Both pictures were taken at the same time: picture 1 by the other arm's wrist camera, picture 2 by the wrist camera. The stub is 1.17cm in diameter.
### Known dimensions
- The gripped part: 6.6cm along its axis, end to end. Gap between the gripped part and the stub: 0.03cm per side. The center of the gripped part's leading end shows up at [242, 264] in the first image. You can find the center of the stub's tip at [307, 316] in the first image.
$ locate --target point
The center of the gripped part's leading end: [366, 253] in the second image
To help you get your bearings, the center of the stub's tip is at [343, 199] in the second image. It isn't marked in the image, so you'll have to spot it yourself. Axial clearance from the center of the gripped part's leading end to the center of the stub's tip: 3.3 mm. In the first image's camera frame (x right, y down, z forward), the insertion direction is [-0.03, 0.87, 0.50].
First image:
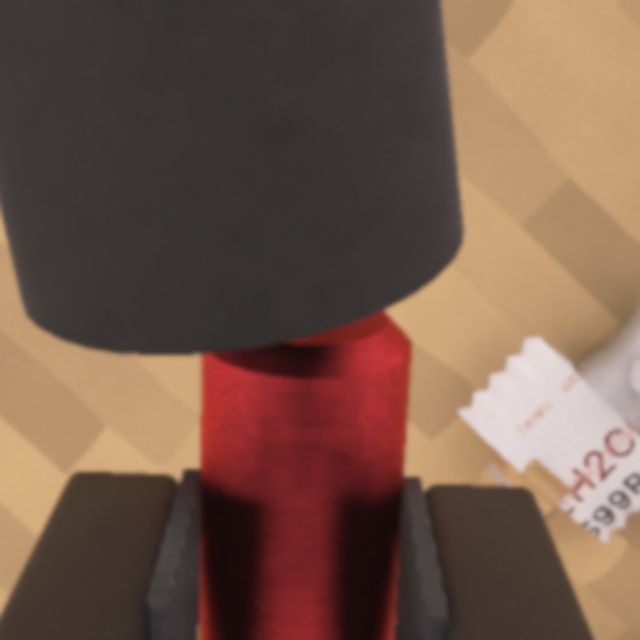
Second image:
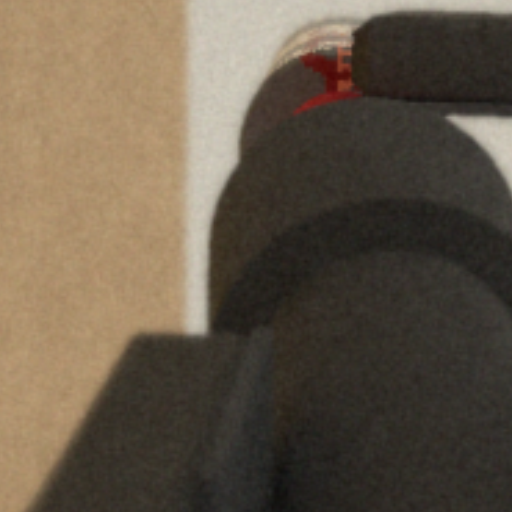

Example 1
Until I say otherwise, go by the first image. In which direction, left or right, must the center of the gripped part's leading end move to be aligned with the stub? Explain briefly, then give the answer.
Leading end at [242, 264], stub at [307, 316]
Gap along the axis ≈ 3.3 mm
Pushed straight on, it lands at [241, 325]
Its miss has a component of 65.7 px left
Scale that way ≈ 18.35 px/mm
Offset = 65.7 / 18.35 = 3.6 mm
=> right
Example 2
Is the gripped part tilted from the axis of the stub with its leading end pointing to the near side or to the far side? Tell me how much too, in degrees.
3° to the far side
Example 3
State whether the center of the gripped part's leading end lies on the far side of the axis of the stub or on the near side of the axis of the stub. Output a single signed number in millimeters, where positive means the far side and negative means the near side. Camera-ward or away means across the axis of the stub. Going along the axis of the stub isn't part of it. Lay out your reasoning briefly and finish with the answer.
Leading end at [242, 264], stub at [307, 316]
Gap along the axis ≈ 3.3 mm
Pushed straight on, it lands at [241, 325]
Its miss has a component of 10.5 px to the near side
Scale that way ≈ 6.13 px/mm
Offset = 10.5 / 6.13 = 1.7 mm
=> -1.7
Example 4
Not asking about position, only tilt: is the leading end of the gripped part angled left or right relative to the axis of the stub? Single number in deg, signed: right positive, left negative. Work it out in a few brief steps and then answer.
Leading end at [242, 264]
10 mm back along its center line: [210, 76]
If it were straight, that would be at [245, 71]
The difference has a component of 34.7 px left
At about 19.85 px/mm, that's 34.7 / 19.85 = 1.7 mm
Its back end leans asin(1.7 / 10) = 10° that way, so its leading end points right
=> 10
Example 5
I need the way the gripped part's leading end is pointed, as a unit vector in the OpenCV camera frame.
[0.14, 0.83, 0.53]
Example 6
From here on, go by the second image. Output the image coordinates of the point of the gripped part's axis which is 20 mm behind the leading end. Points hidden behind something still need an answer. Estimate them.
[385, 349]
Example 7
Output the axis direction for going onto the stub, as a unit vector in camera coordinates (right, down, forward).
[-0.05, -0.28, 0.96]
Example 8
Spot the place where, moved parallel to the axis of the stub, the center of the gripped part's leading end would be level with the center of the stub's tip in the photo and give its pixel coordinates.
[365, 246]
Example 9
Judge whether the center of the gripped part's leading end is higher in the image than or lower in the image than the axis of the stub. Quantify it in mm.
3.6 mm lower
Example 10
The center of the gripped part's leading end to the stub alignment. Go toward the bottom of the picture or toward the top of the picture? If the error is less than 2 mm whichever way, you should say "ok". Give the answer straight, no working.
up
